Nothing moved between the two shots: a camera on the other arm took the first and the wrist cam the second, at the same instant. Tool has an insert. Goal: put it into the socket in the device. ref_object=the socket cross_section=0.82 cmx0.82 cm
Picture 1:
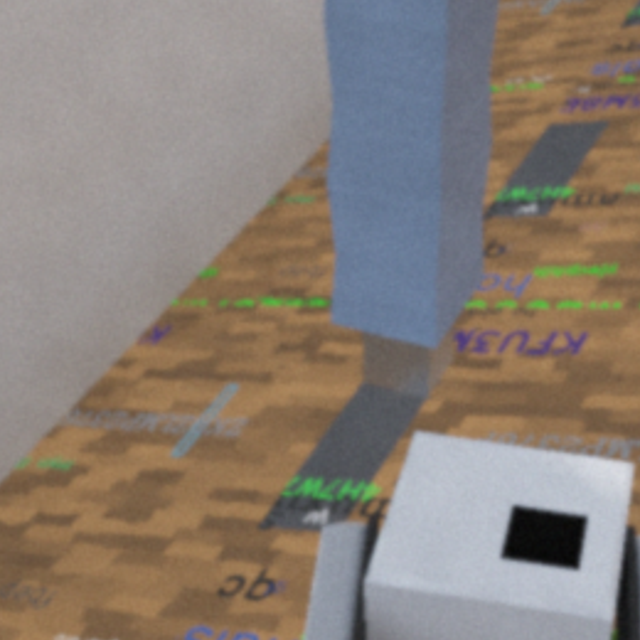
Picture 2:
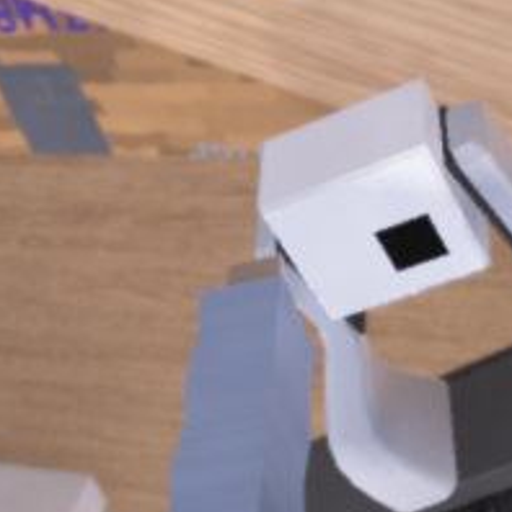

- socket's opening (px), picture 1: (545, 536)
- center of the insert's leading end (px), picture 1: (408, 372)
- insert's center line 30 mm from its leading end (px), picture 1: (413, 106)
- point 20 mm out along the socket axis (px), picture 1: (560, 384)
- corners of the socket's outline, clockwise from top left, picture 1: (512, 504), (589, 515), (579, 571), (499, 559)
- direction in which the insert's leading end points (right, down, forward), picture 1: [-0.07, 0.80, 0.60]
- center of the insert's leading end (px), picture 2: (264, 279)
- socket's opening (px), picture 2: (412, 243)
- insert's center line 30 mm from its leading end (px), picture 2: (246, 441)
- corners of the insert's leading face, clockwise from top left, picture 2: (229, 264), (281, 252), (298, 293), (247, 304)
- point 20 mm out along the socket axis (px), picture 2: (415, 343)
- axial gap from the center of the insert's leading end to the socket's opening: 10.3 mm
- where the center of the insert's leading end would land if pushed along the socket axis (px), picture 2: (268, 229)
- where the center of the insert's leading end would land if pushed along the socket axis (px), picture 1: (407, 445)

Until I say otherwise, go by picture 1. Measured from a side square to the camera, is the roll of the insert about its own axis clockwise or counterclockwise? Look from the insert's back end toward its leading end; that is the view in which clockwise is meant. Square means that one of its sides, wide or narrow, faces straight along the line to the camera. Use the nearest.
clockwise

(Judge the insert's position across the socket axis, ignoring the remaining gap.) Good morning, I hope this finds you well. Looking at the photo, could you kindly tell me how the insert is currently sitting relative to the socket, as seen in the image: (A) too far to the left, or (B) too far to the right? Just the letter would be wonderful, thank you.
A

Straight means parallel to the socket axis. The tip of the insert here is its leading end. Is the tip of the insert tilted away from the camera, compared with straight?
No

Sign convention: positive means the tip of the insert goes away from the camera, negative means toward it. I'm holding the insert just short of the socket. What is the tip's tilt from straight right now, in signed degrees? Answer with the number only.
-2

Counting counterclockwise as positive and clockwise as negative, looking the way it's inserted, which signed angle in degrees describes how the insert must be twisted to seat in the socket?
9°

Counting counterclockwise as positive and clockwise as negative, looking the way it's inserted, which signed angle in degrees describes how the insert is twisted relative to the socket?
-9°

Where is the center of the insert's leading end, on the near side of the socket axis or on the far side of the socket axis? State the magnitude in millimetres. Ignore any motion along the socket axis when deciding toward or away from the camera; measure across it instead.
far side, 13.1 mm

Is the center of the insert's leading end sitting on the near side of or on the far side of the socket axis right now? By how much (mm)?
far side, 13.1 mm
